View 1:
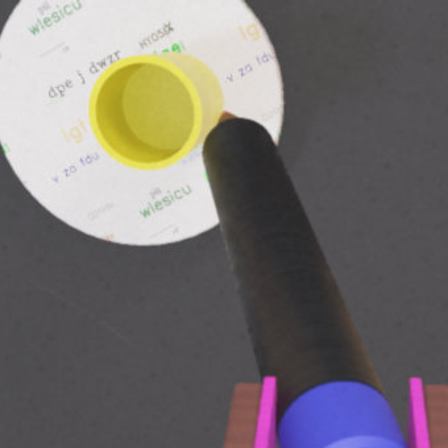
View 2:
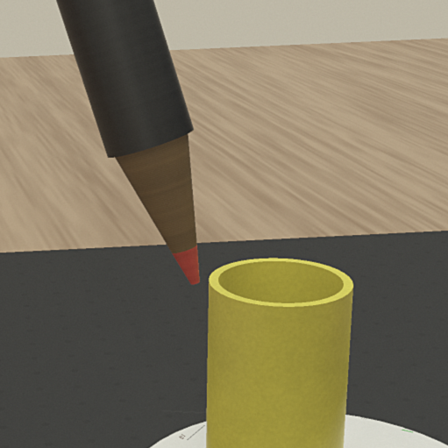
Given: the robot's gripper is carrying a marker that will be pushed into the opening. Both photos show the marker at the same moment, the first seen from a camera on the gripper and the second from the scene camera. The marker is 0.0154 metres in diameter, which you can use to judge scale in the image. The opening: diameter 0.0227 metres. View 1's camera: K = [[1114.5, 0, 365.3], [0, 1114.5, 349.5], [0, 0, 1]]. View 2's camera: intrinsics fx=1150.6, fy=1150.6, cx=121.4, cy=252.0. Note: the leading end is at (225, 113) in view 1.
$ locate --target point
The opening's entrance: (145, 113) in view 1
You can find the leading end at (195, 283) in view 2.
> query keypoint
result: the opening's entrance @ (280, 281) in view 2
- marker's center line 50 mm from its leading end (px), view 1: (254, 198)
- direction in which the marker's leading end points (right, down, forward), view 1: [-0.22, -0.50, 0.84]
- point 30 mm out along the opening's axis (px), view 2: (286, 118)
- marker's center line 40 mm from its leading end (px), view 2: (124, 61)
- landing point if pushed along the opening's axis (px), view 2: (195, 299)
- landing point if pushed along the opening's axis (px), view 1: (226, 112)
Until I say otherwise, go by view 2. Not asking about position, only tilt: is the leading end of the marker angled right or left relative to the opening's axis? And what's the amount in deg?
right, 18°
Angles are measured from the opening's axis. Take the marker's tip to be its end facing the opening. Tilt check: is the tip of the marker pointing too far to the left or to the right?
right
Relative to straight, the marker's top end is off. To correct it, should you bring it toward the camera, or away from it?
toward
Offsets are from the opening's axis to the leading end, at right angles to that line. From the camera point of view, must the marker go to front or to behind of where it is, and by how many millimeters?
To behind, 11 mm
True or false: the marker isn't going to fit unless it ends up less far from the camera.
False
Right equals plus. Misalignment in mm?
-15 mm
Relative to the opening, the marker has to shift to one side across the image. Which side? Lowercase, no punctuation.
right
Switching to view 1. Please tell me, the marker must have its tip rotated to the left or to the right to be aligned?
To the right.
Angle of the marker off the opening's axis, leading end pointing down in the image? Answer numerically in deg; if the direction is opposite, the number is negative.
-15
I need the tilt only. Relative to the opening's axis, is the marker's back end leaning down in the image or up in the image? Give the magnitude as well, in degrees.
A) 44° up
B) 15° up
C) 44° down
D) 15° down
D
